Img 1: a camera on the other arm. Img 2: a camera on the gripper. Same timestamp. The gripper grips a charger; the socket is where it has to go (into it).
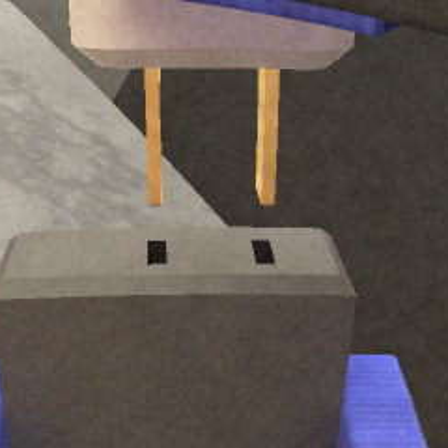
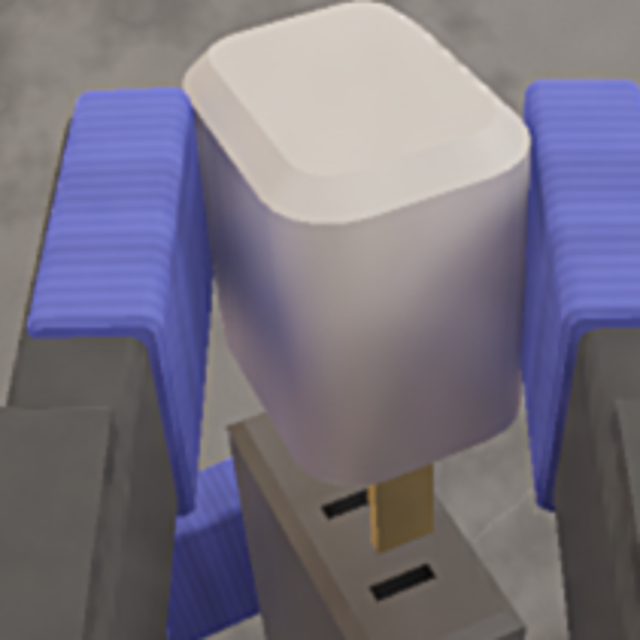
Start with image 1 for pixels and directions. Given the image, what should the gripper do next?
It's lined up and straight, so push it straight in.

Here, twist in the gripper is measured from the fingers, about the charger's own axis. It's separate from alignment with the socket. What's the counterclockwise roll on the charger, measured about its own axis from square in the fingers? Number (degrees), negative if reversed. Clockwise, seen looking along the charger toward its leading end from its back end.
24.5
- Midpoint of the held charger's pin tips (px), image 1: [210, 197]
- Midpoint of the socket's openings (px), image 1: [210, 251]
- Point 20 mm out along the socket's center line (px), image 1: [210, 89]
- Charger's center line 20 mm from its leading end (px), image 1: [210, 29]
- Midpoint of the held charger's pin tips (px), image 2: [376, 498]
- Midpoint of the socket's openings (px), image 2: [376, 541]
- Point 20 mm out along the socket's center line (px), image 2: [367, 412]
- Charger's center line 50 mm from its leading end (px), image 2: [347, 89]
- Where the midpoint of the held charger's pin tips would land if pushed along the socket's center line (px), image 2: [379, 540]
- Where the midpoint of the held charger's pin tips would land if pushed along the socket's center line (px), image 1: [210, 250]

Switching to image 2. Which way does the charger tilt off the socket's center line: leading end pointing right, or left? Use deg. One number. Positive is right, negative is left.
-0.2
